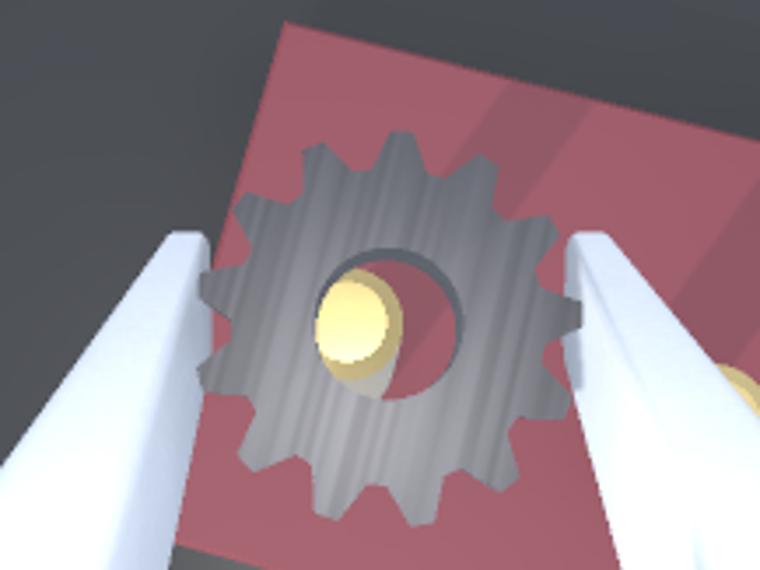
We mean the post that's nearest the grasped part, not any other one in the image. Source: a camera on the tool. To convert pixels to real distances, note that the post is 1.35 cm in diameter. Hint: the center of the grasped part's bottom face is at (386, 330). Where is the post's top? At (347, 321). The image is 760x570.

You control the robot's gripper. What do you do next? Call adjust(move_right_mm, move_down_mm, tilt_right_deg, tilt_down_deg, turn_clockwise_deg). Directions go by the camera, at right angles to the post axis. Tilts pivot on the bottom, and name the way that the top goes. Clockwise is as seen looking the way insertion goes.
adjust(-4.5, -2.1, 0, -3, 0)
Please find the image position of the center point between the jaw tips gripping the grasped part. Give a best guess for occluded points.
(387, 294)
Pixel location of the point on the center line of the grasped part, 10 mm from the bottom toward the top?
(388, 324)
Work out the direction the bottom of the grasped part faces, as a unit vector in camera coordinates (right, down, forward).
[0.00, 0.24, 0.97]
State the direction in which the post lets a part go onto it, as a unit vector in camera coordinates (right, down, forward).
[0.00, 0.29, 0.96]
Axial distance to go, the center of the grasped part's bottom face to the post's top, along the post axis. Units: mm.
Can't tell exactly when looking along the axis: probably 4 to 22 mm. A look from the side would settle it.
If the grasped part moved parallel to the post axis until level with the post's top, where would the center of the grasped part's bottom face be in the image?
(385, 338)
